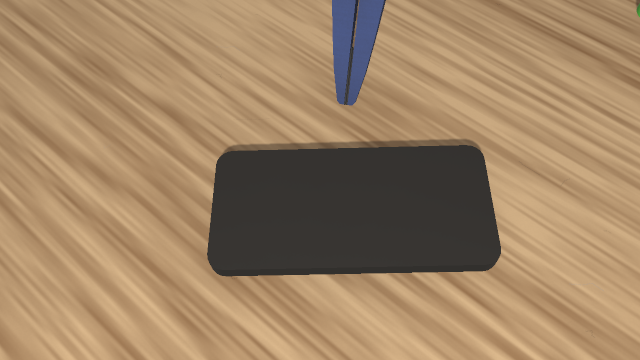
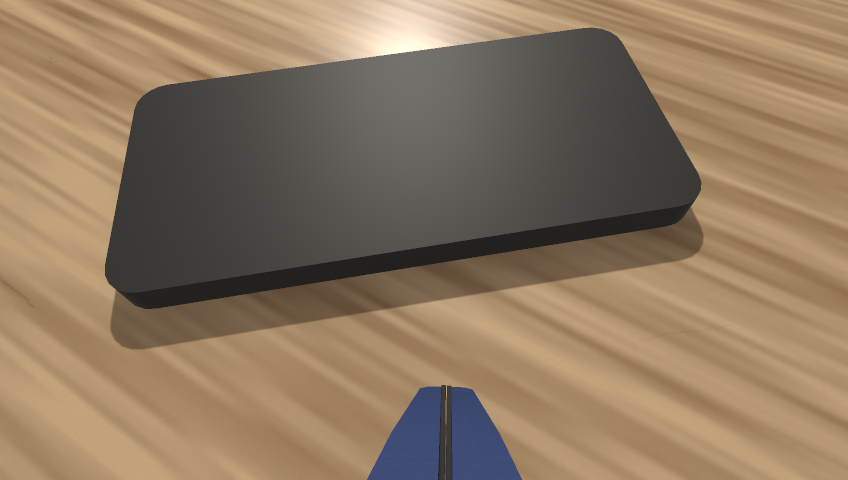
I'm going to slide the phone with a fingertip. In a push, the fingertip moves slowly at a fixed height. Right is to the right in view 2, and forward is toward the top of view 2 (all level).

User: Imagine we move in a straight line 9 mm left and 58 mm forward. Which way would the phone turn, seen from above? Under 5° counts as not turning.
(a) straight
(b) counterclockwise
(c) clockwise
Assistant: a

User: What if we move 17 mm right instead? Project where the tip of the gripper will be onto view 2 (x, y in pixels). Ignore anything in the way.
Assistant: (529, 394)
